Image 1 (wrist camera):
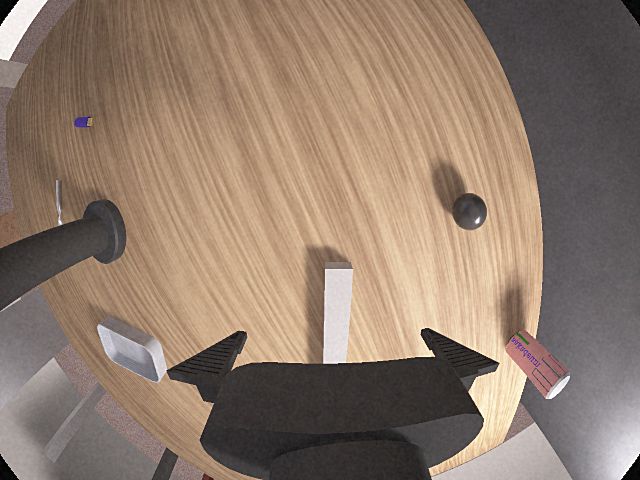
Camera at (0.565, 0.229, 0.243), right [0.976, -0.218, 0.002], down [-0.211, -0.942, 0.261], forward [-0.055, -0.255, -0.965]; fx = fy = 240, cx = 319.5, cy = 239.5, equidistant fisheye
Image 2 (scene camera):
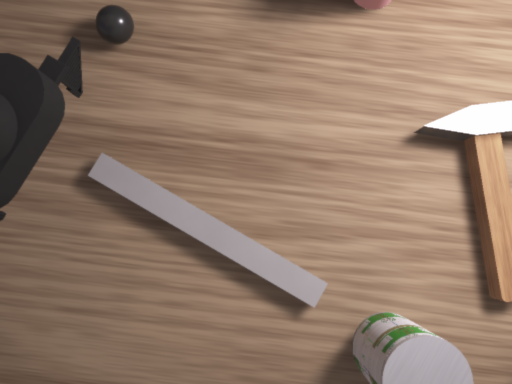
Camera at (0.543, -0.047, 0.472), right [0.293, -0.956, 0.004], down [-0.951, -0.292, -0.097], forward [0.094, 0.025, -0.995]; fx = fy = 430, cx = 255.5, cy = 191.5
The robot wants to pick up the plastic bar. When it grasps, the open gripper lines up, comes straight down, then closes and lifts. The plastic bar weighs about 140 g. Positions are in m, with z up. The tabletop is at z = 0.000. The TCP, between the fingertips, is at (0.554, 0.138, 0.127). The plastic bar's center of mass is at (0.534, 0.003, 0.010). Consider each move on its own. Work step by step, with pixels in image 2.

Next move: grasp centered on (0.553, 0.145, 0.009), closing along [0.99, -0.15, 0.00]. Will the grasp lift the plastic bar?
Open fingertips: (64, 218) and (111, 128)
Their height above the table: 0.009 m
Way in: clear.
Between the pads: nothing. They close 0.003 m to the side of it.
Answer: No

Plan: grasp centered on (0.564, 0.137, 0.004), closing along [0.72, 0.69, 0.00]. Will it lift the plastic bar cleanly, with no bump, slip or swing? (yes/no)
Open fingertips: (79, 123) and (120, 211)
Their height above the table: 0.004 m
Way in: clear.
The fingers overlap it by 0.015 m from their tips.
They only catch its edge, so the first finger pushes it aside.
Answer: no

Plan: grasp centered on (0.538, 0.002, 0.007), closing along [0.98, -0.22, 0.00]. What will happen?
Open fingertips: (184, 269) and (235, 181)
Their height above the table: 0.007 m
Way in: clear.
The fingers overlap it by 0.013 m from their tips.
Width at the pads: 0.027 m
Once gripped, the pads press on it head-on.
Weight: about 140 g
Center of mass: (207, 229), 0.001 m horizontally from the middle of where it's gripped
The pads can hold that.
Answer: It's held firmly, and lifts cleanly.
